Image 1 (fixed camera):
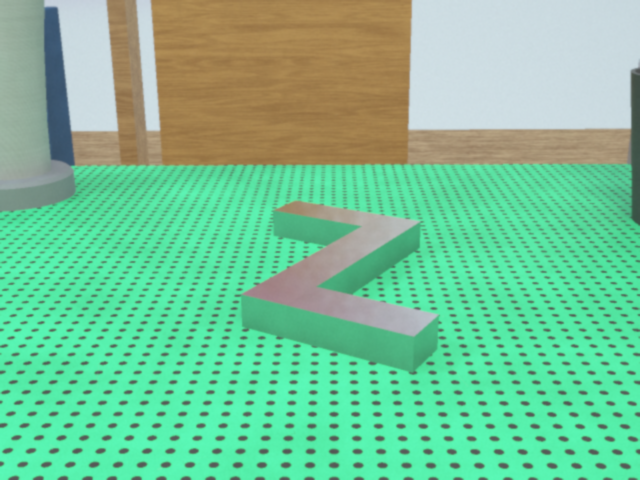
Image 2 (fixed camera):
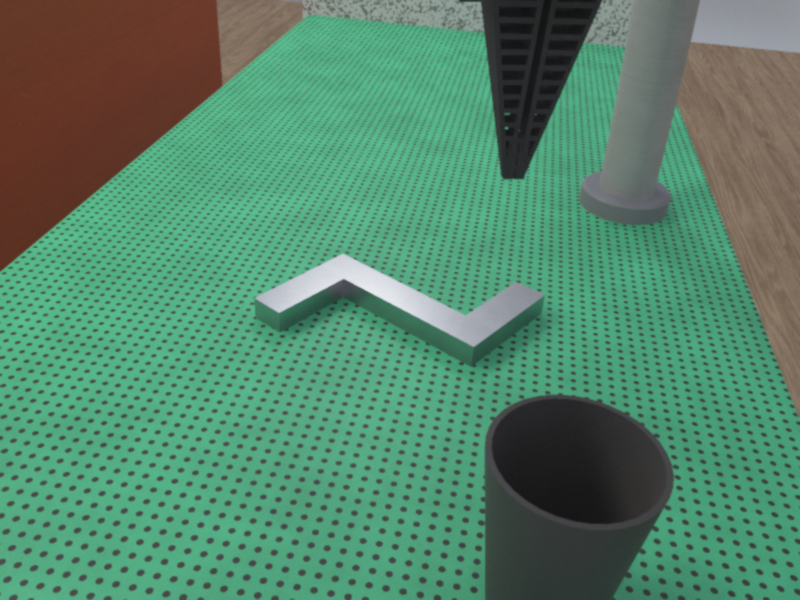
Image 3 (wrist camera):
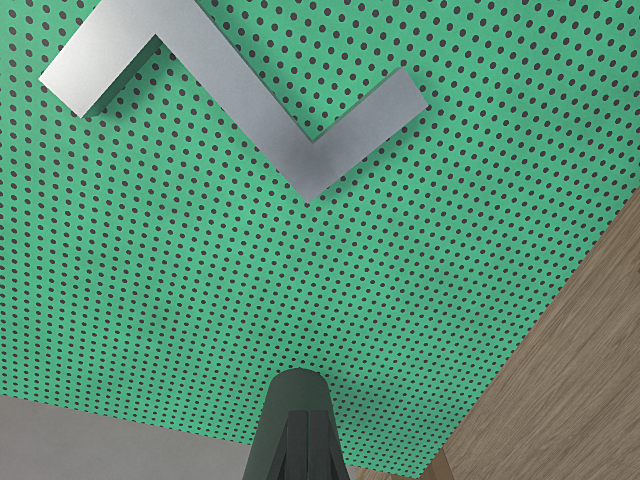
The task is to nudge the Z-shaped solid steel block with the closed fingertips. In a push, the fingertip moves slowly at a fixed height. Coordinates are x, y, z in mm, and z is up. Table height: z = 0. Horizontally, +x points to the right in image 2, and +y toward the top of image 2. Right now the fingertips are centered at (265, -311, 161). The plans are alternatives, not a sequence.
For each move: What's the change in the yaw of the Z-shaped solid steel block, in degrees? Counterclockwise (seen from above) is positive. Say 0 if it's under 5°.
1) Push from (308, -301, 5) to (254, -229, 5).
10
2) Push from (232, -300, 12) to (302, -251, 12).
19
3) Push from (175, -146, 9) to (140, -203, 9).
22
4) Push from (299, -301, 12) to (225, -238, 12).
0
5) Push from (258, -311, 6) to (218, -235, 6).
12
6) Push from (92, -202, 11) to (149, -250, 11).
16
